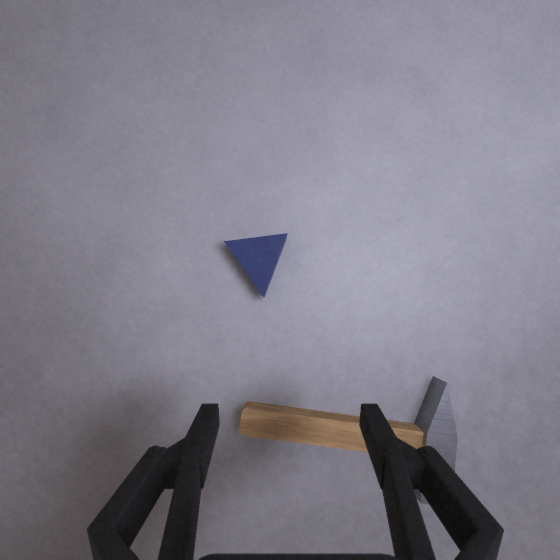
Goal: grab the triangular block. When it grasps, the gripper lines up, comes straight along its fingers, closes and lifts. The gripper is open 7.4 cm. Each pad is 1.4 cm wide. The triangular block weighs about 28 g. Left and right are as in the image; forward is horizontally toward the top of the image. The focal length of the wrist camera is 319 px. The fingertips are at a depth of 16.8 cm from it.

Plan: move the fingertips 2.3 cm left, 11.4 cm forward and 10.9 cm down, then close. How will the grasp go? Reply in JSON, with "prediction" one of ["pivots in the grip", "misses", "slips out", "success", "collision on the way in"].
{"prediction": "success"}
